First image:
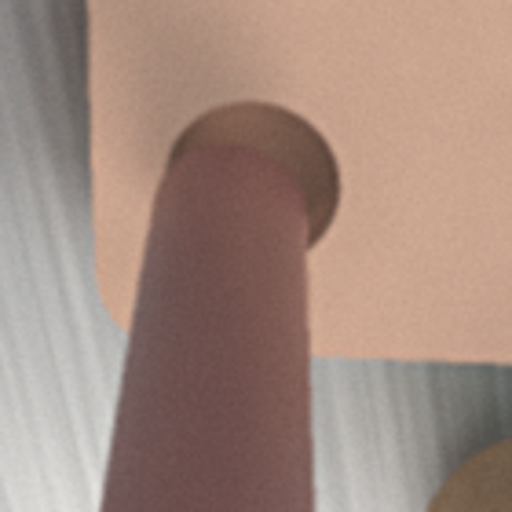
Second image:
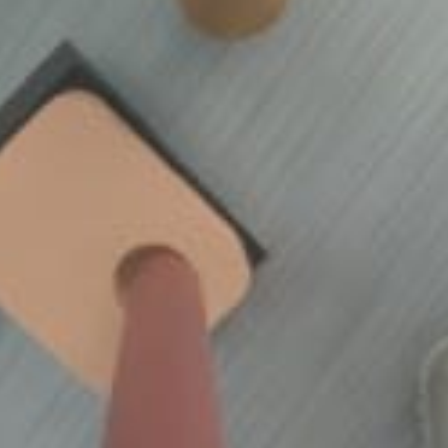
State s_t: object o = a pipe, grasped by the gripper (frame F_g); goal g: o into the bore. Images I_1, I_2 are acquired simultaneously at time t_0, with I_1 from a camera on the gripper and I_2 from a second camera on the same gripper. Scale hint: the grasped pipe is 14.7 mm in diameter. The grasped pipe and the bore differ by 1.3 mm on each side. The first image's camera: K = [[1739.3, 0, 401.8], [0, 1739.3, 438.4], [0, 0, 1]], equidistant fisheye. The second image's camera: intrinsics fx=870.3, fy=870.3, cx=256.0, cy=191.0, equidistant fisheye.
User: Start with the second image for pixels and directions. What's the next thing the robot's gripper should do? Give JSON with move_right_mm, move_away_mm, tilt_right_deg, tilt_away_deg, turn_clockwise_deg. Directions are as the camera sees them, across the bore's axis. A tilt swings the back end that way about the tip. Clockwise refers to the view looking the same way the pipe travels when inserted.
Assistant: {"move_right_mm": -2.5, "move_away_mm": -0.2, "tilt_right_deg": 1, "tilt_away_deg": 4, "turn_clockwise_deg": 0}
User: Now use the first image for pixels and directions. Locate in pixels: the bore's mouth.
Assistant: [251, 186]
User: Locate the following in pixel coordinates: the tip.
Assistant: [228, 216]
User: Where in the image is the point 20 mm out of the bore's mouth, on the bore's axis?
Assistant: [233, 264]
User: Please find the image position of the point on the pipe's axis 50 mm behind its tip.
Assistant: [209, 493]
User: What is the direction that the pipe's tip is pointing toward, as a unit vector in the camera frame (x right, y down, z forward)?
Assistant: [-0.06, -0.49, 0.87]
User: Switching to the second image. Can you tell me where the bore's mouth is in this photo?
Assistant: [154, 283]
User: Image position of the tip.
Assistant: [166, 290]
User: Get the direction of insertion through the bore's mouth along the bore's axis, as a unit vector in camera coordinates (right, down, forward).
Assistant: [-0.12, -0.20, 0.97]
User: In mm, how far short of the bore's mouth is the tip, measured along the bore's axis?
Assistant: 4.1 mm
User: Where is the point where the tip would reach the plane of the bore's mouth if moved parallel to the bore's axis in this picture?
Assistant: [166, 284]
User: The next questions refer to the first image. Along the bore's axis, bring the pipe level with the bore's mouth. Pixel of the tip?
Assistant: [232, 202]
